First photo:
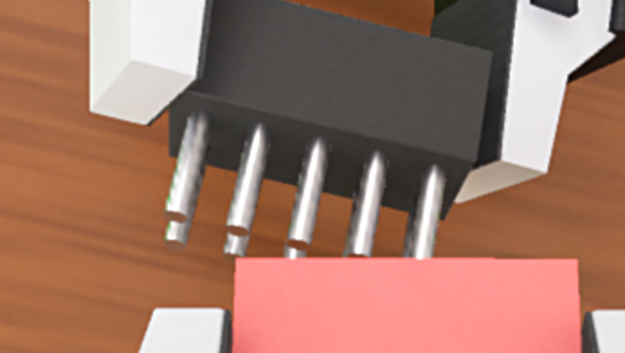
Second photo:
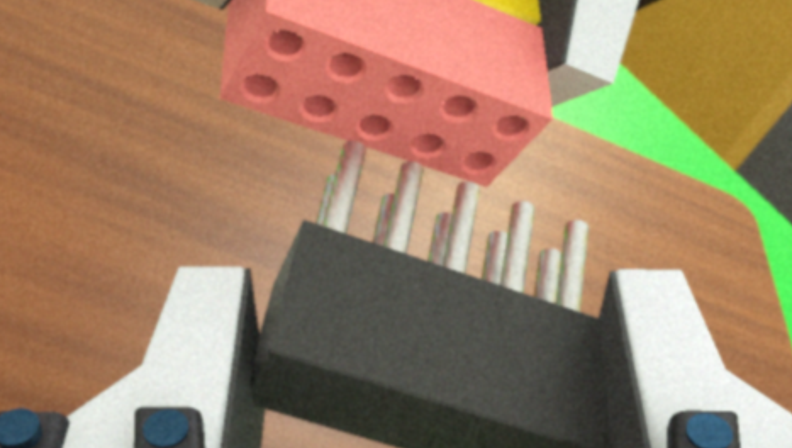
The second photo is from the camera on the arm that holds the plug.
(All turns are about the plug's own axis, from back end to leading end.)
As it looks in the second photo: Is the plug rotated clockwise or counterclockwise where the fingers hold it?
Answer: clockwise
